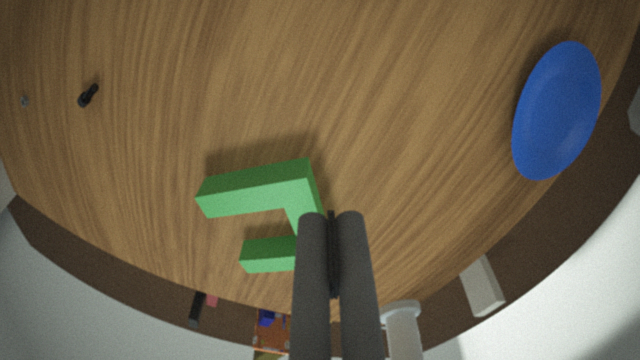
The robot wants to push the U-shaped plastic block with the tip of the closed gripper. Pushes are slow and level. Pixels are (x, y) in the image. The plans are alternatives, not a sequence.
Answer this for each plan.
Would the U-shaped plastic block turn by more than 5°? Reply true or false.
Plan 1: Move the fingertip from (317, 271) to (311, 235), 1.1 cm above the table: true
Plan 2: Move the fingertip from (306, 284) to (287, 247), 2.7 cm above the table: false
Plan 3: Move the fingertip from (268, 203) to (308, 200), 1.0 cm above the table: true
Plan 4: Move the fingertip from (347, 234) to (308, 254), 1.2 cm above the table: true
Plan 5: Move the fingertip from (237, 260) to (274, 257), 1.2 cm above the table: true
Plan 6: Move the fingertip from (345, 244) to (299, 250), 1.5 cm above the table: true
